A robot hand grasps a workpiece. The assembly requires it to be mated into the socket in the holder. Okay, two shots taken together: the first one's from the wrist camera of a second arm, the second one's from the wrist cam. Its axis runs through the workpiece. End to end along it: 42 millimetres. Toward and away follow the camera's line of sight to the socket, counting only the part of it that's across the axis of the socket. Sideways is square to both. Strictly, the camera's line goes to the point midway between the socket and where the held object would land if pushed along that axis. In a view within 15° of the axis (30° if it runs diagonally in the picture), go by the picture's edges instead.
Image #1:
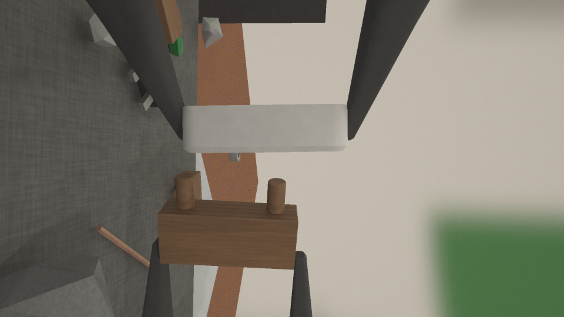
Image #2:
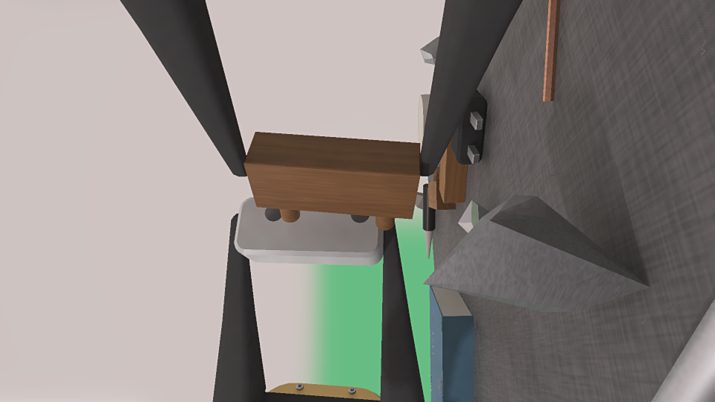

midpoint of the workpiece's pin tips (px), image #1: [231, 178]
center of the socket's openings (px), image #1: [259, 152]
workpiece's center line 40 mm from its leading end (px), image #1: [230, 252]
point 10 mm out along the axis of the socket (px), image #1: [259, 173]
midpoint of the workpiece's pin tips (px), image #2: [337, 219]
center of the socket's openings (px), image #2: [316, 212]
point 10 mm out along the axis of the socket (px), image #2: [312, 205]
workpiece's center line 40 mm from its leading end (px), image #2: [334, 156]
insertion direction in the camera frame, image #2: [0.09, 0.35, 0.93]
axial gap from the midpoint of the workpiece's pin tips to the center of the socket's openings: 11.9 mm
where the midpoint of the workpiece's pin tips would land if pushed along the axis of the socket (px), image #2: [341, 227]
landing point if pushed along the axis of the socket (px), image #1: [231, 152]
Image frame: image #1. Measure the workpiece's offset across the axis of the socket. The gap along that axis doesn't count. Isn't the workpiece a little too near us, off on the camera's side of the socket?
Yes
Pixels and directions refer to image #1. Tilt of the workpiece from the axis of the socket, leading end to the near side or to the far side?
near side
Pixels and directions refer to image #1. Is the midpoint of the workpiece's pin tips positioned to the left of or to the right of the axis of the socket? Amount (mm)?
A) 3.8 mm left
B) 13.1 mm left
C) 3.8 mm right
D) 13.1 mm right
B
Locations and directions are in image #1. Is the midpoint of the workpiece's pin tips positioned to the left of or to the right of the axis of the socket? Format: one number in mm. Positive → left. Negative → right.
13.1
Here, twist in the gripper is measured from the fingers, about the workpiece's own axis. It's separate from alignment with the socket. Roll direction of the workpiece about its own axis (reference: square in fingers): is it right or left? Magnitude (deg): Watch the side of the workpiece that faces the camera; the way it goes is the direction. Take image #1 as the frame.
right, 6°
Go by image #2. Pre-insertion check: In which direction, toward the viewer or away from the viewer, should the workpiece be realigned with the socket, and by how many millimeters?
Away from the viewer, 12.2 mm
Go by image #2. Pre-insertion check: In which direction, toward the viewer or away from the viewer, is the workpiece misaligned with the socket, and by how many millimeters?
Toward the viewer, 12.2 mm
